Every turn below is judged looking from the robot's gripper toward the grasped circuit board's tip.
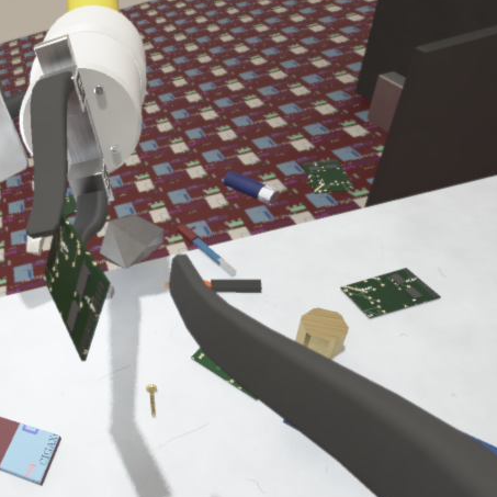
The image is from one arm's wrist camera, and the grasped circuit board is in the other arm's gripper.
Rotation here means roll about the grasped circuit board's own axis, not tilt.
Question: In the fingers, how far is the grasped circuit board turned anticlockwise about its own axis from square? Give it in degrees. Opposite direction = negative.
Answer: 32
